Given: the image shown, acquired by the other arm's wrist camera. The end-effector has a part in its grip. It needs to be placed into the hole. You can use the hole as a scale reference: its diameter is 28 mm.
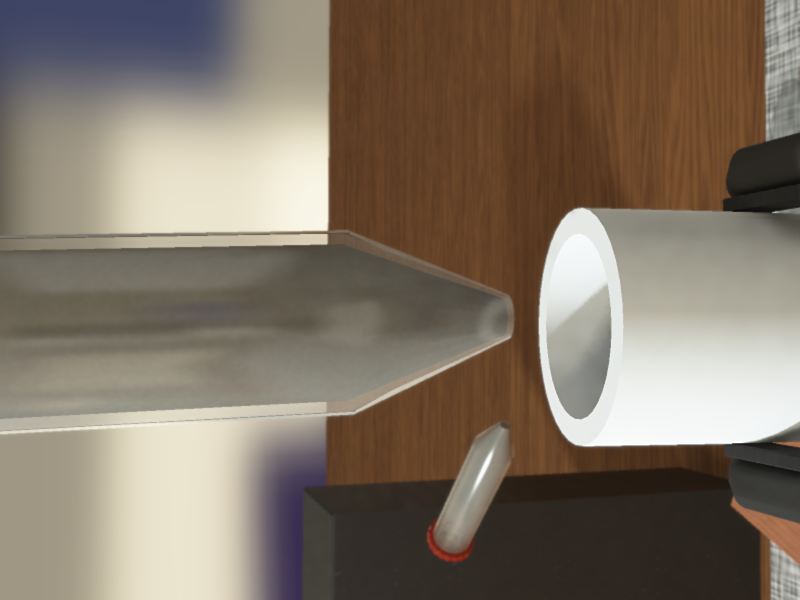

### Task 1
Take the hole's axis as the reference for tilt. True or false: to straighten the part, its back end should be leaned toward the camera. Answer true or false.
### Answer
false
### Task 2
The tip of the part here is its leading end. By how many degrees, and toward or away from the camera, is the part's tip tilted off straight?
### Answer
2 degrees, away from the camera.
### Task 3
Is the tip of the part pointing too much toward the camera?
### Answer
No
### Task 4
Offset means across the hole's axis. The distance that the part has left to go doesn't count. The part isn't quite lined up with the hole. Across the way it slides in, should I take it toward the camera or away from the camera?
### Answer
away
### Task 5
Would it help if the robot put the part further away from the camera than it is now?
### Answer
Yes
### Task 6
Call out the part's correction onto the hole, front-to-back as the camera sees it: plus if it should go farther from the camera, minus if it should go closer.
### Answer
+1.7 mm
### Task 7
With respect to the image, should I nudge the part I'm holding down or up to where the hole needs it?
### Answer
down
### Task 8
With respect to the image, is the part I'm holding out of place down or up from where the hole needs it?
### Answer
up
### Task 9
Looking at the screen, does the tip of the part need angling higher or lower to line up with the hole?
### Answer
Lower
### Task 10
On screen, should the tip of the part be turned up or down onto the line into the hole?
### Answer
down
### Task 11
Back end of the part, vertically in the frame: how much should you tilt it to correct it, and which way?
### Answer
2°, up
